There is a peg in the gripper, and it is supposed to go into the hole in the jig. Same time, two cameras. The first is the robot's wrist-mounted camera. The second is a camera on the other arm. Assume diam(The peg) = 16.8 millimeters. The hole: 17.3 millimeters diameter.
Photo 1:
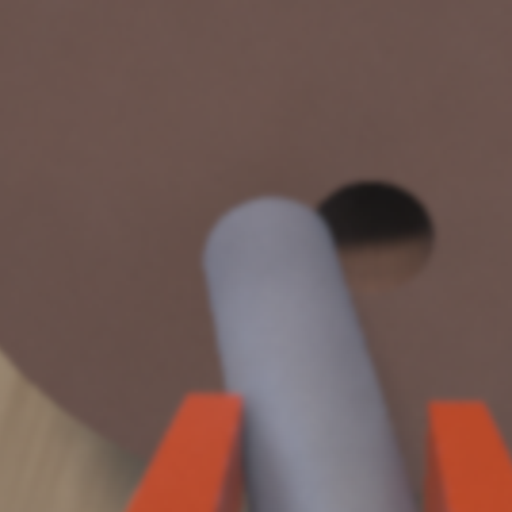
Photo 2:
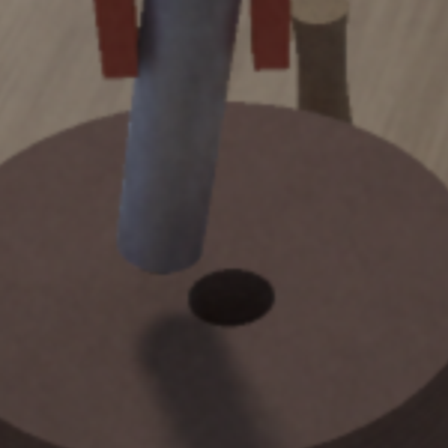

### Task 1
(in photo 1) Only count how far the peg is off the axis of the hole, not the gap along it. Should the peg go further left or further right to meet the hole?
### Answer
right

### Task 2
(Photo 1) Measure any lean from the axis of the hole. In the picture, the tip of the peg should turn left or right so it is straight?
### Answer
right

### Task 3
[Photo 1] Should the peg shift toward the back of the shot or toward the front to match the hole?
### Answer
Toward the back

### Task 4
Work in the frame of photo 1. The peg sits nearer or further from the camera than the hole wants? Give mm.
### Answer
Nearer, 2.9 mm.
